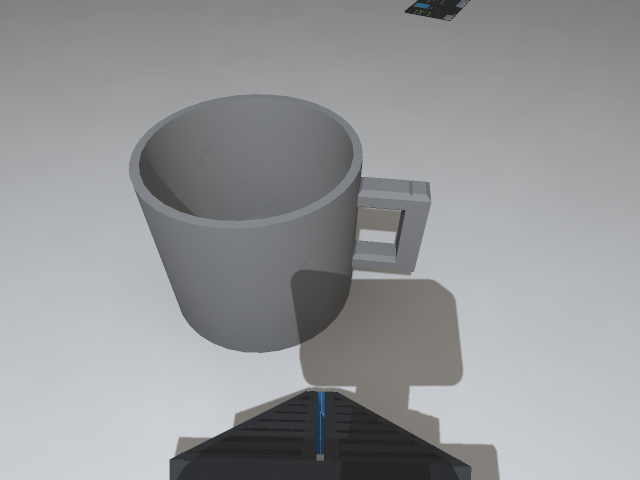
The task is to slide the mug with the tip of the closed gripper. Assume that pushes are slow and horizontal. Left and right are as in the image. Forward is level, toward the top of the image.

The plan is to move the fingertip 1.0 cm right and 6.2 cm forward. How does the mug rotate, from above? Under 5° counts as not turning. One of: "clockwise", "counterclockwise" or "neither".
counterclockwise

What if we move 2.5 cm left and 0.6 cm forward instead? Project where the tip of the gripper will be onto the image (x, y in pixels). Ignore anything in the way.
(256, 393)
